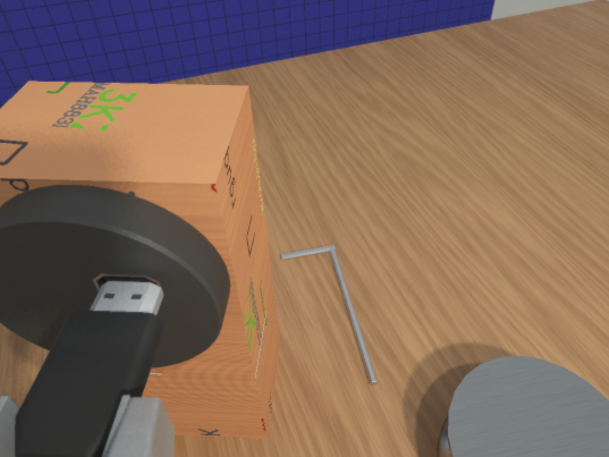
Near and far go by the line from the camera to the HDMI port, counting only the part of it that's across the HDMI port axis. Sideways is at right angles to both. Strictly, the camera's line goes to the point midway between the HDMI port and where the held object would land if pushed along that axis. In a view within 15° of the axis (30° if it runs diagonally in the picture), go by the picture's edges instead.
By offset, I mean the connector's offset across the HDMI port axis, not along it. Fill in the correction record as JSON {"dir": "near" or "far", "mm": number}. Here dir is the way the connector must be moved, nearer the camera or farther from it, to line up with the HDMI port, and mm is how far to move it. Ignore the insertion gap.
{"dir": "far", "mm": 2.7}

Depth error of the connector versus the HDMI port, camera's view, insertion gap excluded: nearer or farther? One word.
nearer

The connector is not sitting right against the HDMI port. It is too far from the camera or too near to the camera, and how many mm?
Too near to the camera, by 2.7 mm.

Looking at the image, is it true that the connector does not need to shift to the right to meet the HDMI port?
Yes
